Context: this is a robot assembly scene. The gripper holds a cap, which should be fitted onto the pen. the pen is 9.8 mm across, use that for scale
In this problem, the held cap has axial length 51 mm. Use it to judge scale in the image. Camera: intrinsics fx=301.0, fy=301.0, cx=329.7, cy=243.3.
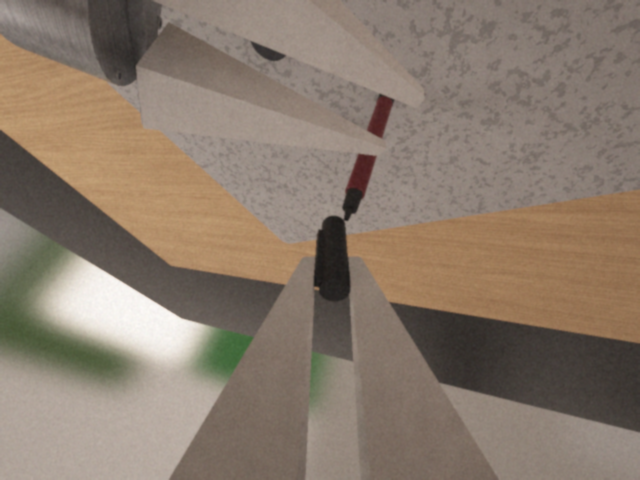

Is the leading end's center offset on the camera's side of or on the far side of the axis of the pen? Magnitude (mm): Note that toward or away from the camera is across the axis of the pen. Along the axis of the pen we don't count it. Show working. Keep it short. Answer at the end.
Leading end at [333, 225], pen at [346, 219]
Gap along the axis ≈ 3.0 mm
Pushed straight on, it lands at [335, 221]
Its miss has a component of 5.2 px away from the camera
Scale that way ≈ 1.05 px/mm
Offset = 5.2 / 1.05 = 5.0 mm
So: Far side, 5.0 mm
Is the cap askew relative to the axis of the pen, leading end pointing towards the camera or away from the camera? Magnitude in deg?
Away, 24°
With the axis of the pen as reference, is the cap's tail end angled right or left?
Right
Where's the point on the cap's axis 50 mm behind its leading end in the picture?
[334, 289]
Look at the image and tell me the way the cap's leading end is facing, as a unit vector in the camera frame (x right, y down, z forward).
[0.00, -0.59, 0.81]
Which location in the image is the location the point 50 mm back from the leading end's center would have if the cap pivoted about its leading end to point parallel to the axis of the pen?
[304, 307]
